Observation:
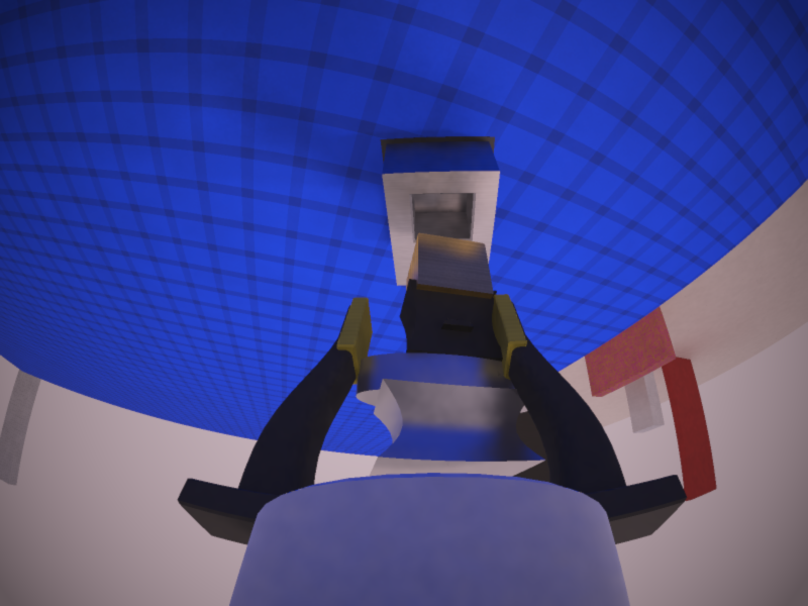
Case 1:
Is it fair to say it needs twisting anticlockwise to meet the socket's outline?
Yes
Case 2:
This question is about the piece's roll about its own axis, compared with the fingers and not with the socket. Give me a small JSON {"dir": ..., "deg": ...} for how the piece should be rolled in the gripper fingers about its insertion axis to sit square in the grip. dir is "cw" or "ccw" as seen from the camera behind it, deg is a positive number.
{"dir": "ccw", "deg": 13}
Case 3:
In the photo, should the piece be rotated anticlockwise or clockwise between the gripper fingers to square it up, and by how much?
It should be rotated 13° anticlockwise between the fingers.
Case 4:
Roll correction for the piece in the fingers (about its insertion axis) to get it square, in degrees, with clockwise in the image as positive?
-13°
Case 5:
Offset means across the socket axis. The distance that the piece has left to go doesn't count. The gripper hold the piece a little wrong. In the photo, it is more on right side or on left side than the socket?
Left side
